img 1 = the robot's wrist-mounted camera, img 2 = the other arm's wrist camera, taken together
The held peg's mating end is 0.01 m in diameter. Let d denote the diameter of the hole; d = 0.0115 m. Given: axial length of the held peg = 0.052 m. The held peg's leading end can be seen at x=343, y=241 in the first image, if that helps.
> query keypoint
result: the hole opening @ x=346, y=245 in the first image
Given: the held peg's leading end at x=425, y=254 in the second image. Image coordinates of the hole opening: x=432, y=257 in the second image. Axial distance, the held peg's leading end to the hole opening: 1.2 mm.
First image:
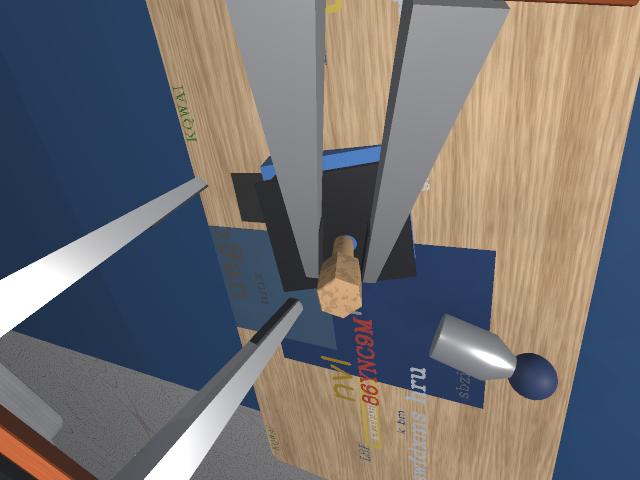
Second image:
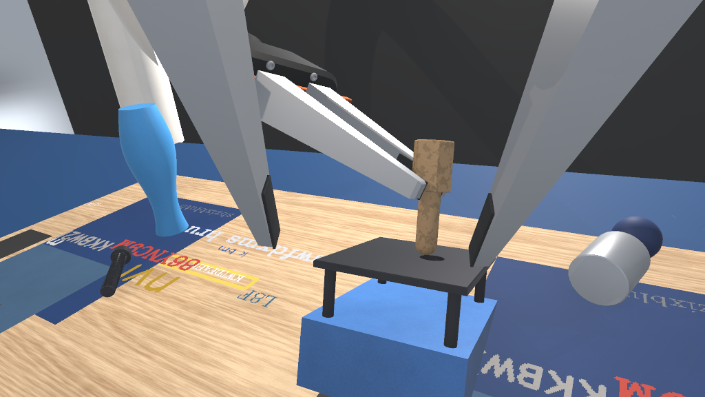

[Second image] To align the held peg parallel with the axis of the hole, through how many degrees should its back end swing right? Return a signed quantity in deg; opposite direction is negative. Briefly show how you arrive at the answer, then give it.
Tip at x=425, y=254
50 mm back along its center line: x=433, y=146
If it were straight, that would be at x=433, y=146
The difference has a component of 0.1 px left
At about 2.24 px/mm, that's 0.1 / 2.24 = 0.0 mm
Its back end leans asin(0.0 / 50) = 0° that way
=> 0

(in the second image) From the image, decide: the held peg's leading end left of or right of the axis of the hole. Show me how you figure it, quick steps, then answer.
Tip at x=425, y=254, hole at x=432, y=257
Gap along the axis ≈ 1.2 mm
Pushed straight in, it lands at x=425, y=257
Its miss has a component of 6.9 px left
Scale that way ≈ 2.2 px/mm
Offset = 6.9 / 2.2 = 3.1 mm
=> Left

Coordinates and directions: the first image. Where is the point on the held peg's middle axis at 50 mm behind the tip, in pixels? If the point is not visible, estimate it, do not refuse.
x=339, y=295

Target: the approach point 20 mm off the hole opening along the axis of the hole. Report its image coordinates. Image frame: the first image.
x=344, y=264

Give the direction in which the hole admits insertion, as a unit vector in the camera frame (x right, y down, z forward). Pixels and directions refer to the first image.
[0.08, -0.40, 0.91]

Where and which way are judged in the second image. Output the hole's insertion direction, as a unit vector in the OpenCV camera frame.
[-0.06, 0.99, 0.09]

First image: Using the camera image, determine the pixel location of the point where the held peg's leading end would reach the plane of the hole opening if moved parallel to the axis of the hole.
x=343, y=240

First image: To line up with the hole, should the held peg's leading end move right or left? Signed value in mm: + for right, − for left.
1.3

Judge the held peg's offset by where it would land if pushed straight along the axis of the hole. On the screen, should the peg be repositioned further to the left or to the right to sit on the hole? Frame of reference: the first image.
It should be repositioned further to the right.

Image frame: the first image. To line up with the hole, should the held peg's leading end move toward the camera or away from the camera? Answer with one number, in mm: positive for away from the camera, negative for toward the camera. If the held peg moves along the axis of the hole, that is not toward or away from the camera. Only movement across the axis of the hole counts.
2.9

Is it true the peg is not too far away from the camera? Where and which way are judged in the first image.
Yes
